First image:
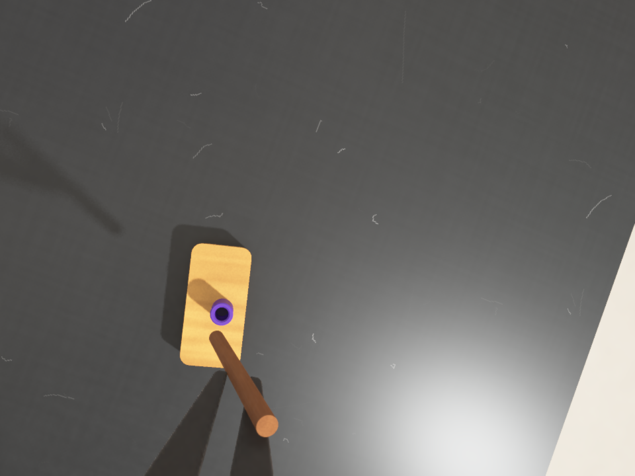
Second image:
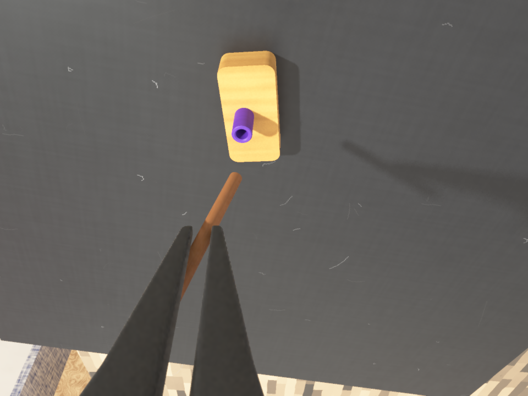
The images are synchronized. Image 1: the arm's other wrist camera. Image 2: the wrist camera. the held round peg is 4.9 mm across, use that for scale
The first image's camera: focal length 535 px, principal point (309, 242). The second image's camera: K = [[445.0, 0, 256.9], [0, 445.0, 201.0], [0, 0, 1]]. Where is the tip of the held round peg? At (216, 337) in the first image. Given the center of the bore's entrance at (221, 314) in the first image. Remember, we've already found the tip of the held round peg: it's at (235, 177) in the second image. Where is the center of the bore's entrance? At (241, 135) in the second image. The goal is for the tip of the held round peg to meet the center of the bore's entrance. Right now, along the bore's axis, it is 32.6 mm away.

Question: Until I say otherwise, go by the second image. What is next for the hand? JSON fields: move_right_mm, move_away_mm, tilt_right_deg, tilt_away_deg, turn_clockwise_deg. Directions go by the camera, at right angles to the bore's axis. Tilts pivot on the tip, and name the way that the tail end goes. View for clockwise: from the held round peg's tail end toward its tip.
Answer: {"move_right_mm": 0.1, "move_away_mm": 3.3, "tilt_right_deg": 13, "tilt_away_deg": 3, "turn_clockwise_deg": 0}
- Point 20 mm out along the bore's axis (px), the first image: (220, 322)
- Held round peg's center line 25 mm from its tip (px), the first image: (230, 362)
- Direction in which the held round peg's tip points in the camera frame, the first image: [-0.33, -0.12, 0.94]
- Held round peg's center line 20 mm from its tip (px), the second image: (218, 210)
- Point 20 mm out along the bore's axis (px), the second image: (238, 163)
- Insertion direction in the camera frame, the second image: [0.05, -0.69, 0.73]
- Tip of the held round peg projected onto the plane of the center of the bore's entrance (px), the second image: (242, 128)
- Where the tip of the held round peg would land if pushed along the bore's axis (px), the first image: (219, 322)
